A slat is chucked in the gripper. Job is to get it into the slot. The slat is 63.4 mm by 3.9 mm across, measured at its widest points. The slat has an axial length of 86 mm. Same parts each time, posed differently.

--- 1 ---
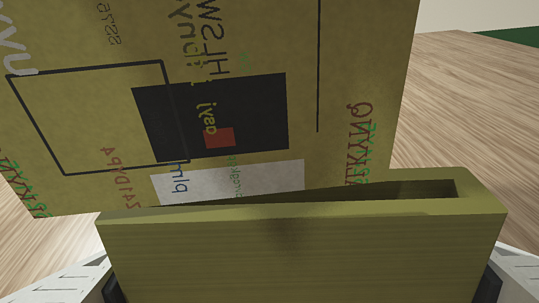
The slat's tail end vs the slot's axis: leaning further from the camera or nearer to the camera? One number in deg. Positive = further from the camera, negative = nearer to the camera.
-7

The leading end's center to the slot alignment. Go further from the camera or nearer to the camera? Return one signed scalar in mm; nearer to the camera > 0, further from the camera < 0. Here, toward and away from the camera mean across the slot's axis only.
-2.7

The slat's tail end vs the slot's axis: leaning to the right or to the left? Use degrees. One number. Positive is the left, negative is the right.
2
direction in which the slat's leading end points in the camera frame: [0.07, 0.81, 0.58]

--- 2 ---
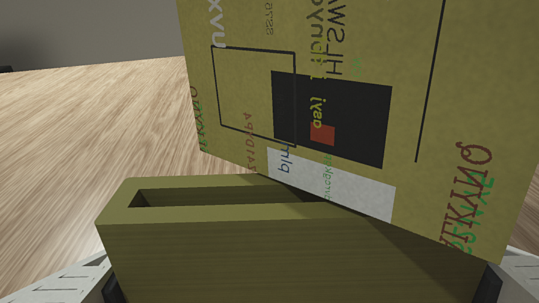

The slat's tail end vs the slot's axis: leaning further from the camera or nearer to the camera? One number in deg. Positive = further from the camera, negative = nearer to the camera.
3

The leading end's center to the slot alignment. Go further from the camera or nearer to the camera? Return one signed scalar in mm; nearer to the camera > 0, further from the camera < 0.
0.5

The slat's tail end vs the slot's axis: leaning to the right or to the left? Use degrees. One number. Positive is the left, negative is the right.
0
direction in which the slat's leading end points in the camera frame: [0.05, 0.89, 0.45]

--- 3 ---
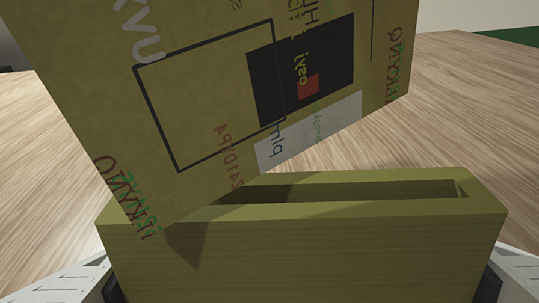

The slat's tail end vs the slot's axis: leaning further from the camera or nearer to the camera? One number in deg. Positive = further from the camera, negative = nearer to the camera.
-9

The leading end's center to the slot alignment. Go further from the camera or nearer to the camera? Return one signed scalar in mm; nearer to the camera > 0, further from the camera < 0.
4.0

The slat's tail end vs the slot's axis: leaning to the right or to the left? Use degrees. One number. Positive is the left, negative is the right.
6
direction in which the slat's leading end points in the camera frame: [0.15, 0.78, 0.60]

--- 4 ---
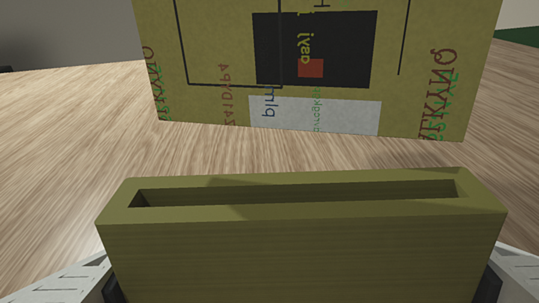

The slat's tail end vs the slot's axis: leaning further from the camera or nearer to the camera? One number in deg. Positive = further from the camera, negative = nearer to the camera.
0

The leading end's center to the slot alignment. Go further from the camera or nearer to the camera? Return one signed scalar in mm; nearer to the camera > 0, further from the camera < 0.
10.2

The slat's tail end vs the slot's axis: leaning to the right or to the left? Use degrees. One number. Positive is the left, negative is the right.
0
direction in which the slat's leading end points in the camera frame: [0.04, 0.87, 0.49]
